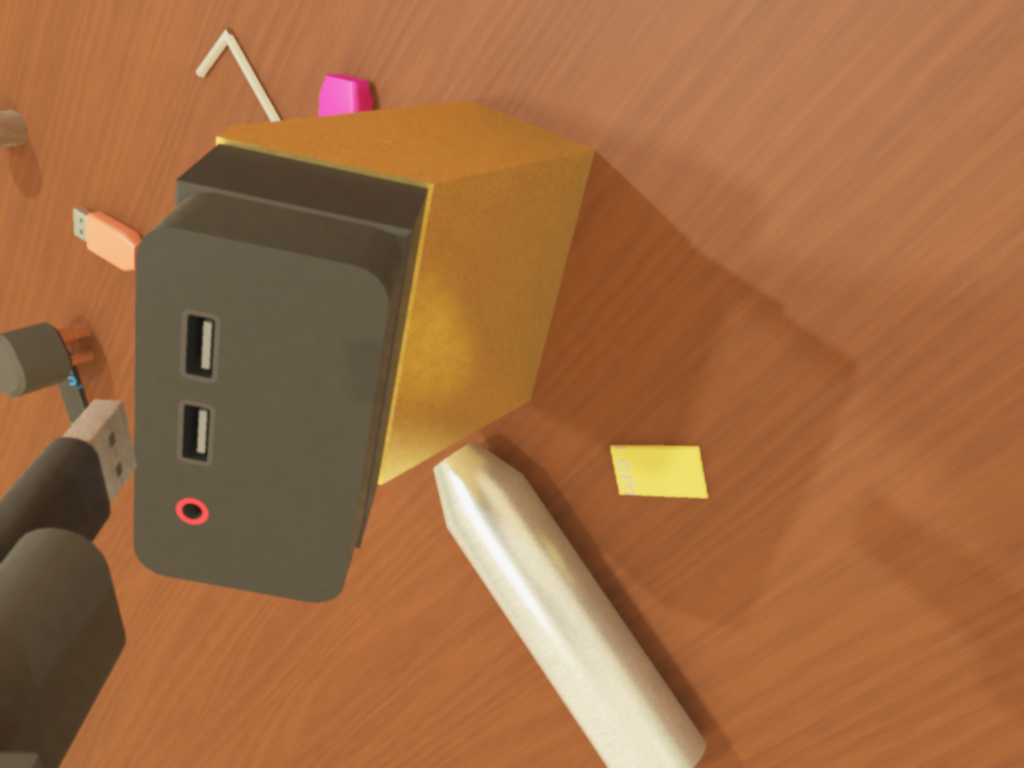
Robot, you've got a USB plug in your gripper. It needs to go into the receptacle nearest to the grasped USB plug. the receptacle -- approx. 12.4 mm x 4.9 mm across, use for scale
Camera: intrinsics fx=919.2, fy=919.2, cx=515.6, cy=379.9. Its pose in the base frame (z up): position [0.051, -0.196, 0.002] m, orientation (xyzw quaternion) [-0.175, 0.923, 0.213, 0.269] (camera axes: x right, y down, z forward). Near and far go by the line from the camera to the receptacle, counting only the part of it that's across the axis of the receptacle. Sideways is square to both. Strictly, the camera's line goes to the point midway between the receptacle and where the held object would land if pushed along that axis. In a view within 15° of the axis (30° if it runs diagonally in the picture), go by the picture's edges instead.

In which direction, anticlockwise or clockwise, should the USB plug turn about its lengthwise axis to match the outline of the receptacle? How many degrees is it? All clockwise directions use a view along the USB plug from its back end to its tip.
11 deg clockwise
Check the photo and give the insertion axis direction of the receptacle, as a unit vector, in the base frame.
[0.56, 0.00, -0.83]
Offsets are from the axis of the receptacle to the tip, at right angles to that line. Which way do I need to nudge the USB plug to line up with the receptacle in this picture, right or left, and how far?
Right, 2.5 mm
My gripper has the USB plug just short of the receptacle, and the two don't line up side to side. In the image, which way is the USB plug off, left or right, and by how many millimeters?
Left, 2.5 mm
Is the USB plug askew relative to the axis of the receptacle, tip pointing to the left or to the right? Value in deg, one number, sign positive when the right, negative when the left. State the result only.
0
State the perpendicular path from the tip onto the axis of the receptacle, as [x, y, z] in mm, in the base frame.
[-2.4, -0.2, -1.6]
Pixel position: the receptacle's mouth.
(200, 346)
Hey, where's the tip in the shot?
(116, 433)
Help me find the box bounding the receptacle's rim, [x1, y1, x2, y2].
[185, 313, 215, 378]
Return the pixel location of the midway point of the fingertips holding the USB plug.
(5, 585)
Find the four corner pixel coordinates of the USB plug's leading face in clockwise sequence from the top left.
(93, 398), (123, 399), (138, 466), (109, 465)
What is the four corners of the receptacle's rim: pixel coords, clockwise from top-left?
(187, 313), (215, 319), (212, 378), (185, 373)
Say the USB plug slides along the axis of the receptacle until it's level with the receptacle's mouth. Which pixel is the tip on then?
(183, 344)
